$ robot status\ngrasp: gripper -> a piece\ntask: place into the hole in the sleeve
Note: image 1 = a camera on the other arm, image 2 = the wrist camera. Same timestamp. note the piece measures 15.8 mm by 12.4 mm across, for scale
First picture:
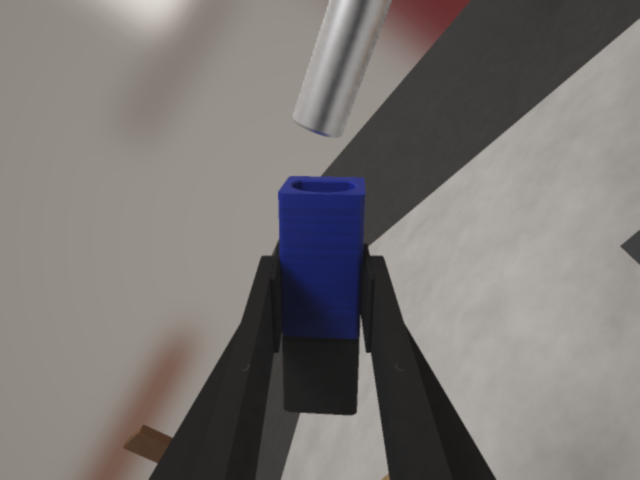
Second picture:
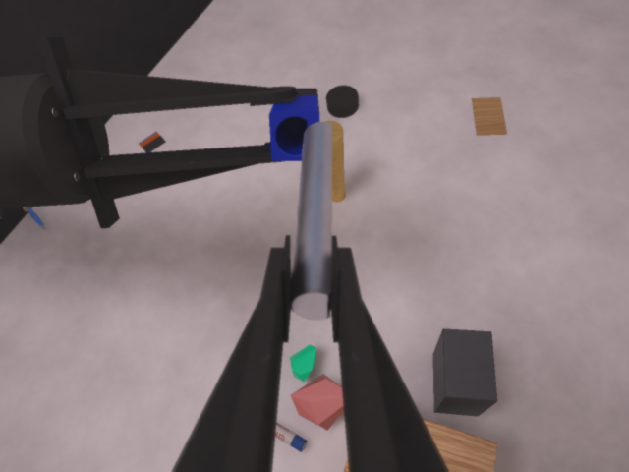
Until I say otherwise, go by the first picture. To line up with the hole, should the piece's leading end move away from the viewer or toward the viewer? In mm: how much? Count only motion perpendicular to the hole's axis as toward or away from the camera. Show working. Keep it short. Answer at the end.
The first picture: leading end at [316, 129], hole at [324, 184]
The second picture: leading end at [321, 136], hole at [295, 136]
Let g be the gap along the axis, d the offset away from the first picture's camera, and s the offset to the right in the first picture
s ≈ -2.4 mm
In the first picture it looks 16.5 mm out along the axis: 0.98 g + 0.21 d = 16.5
In the second picture it looks 11.4 mm across the axis (right is positive): 0.97 d + 0.24 s = 11.4
Solving: g = 14.2 mm, d = 12.3 mm
So: toward, 12.3 mm

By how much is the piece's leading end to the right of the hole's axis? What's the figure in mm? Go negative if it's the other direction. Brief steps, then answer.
Leading end at [316, 129], hole at [324, 184]
Gap along the axis ≈ 14.1 mm
Pushed straight in, it lands at [316, 176]
Its miss has a component of 7.9 px to the left
Scale that way ≈ 3.36 px/mm
Offset = 7.9 / 3.36 = 2.4 mm
So: -2.4

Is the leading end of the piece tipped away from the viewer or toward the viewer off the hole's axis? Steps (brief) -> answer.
If it were straight, the piece would be seen about 84° from end-on
It's seen about 80° from end-on
Its rear end leans 84 - 80 = 4° toward the viewer, so its leading end points away from the viewer
So: away

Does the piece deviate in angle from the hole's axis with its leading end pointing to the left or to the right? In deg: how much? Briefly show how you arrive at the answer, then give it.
Leading end at [316, 129]
30 mm back along its center line: [352, 24]
If it were straight, that would be at [316, 18]
The difference has a component of 35.5 px to the right
At about 3.62 px/mm, that's 35.5 / 3.62 = 9.8 mm
Its rear end leans asin(9.8 / 30) = 19° that way, so its leading end points to the left
So: left, 19°

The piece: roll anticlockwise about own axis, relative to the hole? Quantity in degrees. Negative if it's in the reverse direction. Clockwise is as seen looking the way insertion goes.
-1

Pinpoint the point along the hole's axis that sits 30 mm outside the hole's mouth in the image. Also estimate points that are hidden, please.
[324, 72]

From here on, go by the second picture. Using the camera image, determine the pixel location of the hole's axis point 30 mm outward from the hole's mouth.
[292, 155]

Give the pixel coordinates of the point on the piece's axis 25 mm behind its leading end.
[320, 172]

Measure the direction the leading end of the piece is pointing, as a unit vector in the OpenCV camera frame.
[0.03, -0.72, 0.70]

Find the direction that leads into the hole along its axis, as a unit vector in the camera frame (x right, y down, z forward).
[-0.01, -0.45, 0.89]

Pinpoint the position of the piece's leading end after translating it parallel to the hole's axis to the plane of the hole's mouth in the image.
[321, 129]
